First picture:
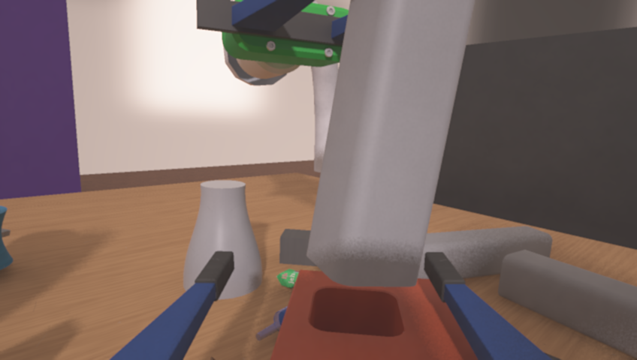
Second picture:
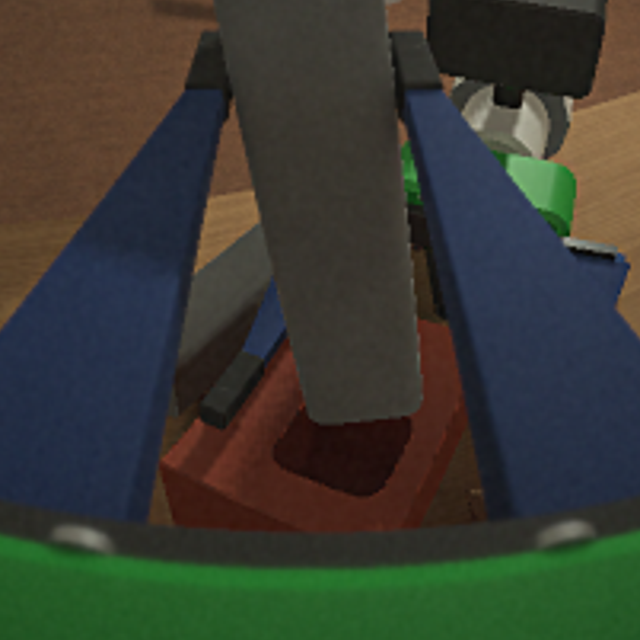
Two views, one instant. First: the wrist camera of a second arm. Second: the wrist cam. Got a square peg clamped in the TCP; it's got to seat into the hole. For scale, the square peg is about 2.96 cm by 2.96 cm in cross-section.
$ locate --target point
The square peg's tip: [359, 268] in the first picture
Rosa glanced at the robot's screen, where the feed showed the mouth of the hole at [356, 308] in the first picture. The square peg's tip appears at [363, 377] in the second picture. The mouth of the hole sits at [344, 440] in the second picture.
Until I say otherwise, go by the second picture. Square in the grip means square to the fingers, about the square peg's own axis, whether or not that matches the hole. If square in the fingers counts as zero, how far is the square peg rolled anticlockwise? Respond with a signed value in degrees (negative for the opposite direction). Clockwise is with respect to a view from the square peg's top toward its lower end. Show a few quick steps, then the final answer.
Across its lower end, its midline runs from [307, 382] to [418, 370]
Square in the fingers, that would run from [307, 382] to [418, 370]
So it's rolled about 0°
=> 0
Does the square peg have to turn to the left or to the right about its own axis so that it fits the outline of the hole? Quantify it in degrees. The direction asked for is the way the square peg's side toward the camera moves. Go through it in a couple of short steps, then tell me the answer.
Across its lower end, its midline runs from [307, 382] to [418, 370]
Matched to the hole, that would run from [313, 364] to [415, 390]
So it's rolled about 26° to the right
=> Left, 26 deg
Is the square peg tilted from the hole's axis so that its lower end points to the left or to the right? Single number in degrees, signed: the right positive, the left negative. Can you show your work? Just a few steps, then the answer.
Lower end at [363, 377]
50 mm back along its center line: [341, 245]
If it were straight, that would be at [373, 239]
The difference has a component of 31.6 px to the left
At about 4.45 px/mm, that's 31.6 / 4.45 = 7.1 mm
Its top leans asin(7.1 / 50) = 8° that way, so its lower end points to the right
=> +8
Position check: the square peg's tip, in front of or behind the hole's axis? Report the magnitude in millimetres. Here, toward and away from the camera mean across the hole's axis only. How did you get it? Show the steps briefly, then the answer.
The second picture: lower end at [363, 377], hole at [344, 440]
The first picture: lower end at [359, 268], hole at [356, 308]
Let g be the gap along the axis, d the offset away from the second picture's camera, and s the offset to the right in the second picture
s ≈ 3.6 mm
In the second picture it looks 17.8 mm out along the axis: 0.57 g + 0.82 d - 0.01 s = 17.8
In the first picture it looks 12.5 mm out along the axis: 0.88 g - 0.44 d - 0.19 s = 12.5
Solving: g = 19.2 mm, d = 8.4 mm
=> Behind, 8.4 mm
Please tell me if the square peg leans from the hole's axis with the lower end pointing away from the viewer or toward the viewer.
Away
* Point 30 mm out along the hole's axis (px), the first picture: [361, 228]
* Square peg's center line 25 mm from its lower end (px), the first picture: [373, 193]
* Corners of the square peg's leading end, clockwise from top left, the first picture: [302, 251], [374, 254], [423, 286], [337, 286]
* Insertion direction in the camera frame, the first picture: [-0.05, 0.98, 0.19]
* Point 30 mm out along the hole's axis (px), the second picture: [348, 375]
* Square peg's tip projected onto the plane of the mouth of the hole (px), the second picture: [359, 418]
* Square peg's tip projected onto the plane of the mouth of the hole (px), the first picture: [355, 321]
